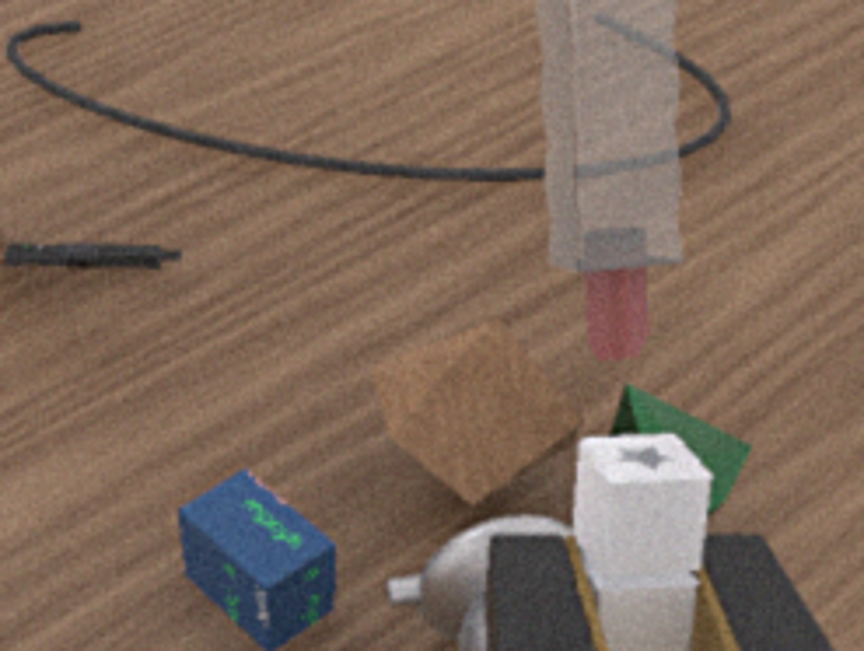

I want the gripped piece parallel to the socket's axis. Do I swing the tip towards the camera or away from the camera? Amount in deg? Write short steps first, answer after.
If it were straight, the gripped piece would be seen about 72° from end-on
It's seen about 81° from end-on
Its back end leans 81 - 72 = 9° away from the camera, so its tip points towards the camera
So: 9° away

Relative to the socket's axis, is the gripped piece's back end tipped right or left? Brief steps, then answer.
Tip at (616, 357)
30 mm back along its center line: (604, 20)
If it were straight, that would be at (645, 19)
The difference has a component of 42.0 px left
At about 11.78 px/mm, that's 42.0 / 11.78 = 3.6 mm
Its back end leans asin(3.6 / 30) = 7° that way, so its tip points right
So: left

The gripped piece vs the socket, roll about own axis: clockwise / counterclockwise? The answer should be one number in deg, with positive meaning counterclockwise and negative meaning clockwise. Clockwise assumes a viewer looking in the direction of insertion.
-2

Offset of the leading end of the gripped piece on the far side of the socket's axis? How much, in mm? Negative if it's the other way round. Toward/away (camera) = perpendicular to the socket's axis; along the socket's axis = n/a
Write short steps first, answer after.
Tip at (616, 357), socket at (643, 454)
Gap along the axis ≈ 8.0 mm
Pushed straight in, it lands at (609, 436)
Its miss has a component of 15.5 px away from the camera
Scale that way ≈ 3.91 px/mm
Offset = 15.5 / 3.91 = 4.0 mm
So: +4.0

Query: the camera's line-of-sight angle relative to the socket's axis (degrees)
68

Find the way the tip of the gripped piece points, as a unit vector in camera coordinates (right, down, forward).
[0.09, 0.96, 0.25]

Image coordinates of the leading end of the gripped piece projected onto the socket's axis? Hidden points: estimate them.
(651, 373)
